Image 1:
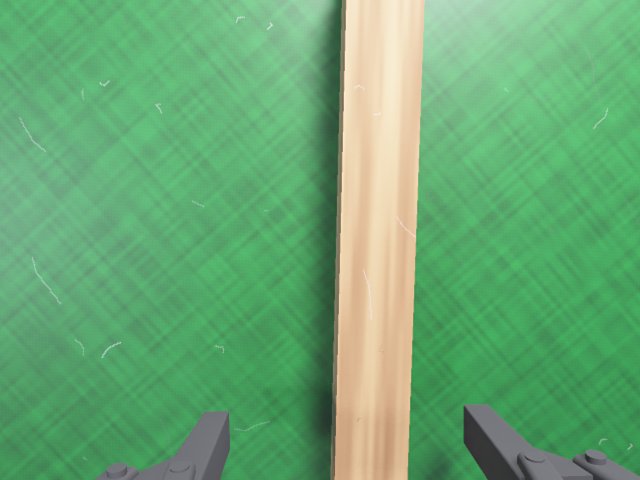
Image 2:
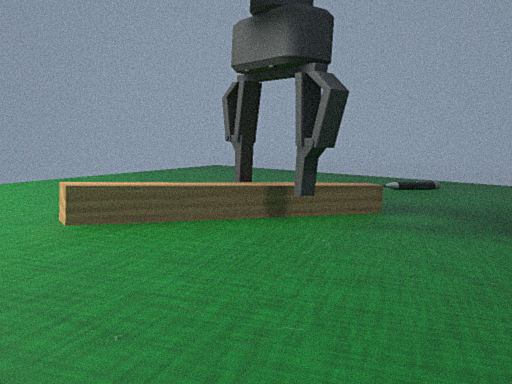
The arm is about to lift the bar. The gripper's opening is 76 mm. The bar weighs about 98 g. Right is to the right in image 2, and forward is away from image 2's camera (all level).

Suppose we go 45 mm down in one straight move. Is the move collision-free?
No
